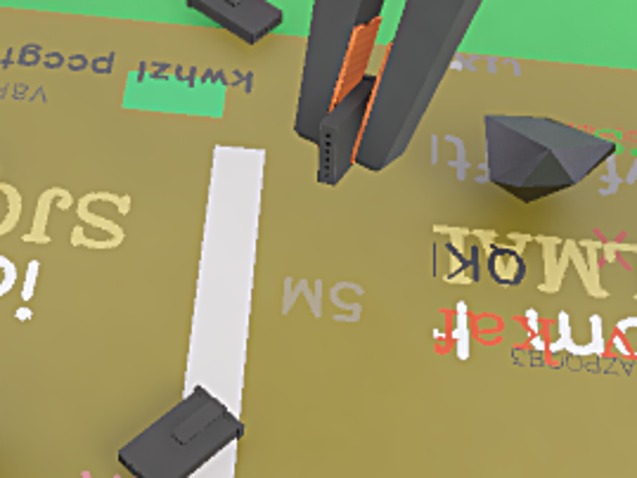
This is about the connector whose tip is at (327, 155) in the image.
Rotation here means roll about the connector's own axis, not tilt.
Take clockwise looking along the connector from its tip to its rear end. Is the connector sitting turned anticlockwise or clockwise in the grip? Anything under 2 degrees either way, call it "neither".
anticlockwise
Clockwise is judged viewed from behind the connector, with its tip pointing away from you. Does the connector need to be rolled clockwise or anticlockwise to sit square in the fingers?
anticlockwise
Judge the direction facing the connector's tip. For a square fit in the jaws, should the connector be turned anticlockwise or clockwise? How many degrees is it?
11 degrees clockwise
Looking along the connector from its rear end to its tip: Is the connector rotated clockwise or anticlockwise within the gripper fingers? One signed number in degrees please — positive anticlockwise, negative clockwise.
-11
